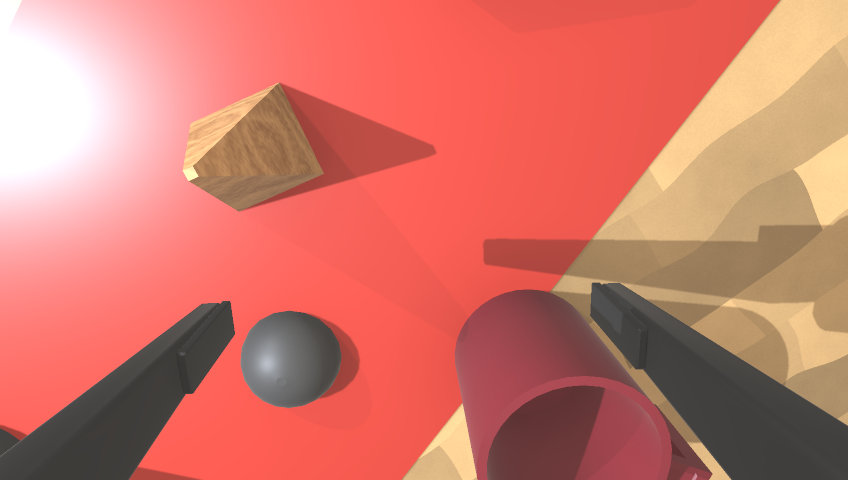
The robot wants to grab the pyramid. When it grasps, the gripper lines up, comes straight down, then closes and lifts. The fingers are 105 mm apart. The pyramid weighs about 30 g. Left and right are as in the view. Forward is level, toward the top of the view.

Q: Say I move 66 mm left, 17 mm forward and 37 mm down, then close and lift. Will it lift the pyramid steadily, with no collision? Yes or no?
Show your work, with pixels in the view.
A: Open fingertips: [69, 231] and [373, 217]
Their height above the table: 55 mm
Way in: clear.
Between the pads: nothing. They close 6 mm to the side of it.
Answer: No
